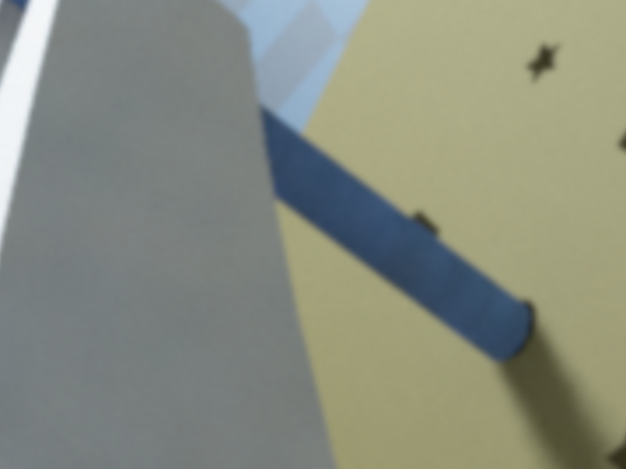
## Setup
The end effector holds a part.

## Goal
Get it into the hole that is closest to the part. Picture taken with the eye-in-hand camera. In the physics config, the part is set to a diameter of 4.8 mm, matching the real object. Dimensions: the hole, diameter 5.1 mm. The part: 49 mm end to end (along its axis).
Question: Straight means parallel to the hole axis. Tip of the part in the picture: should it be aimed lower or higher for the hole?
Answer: lower
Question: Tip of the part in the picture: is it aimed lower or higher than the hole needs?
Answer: higher
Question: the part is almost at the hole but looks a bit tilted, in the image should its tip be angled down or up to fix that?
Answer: its tip should be angled down.
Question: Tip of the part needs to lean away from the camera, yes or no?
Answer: Yes
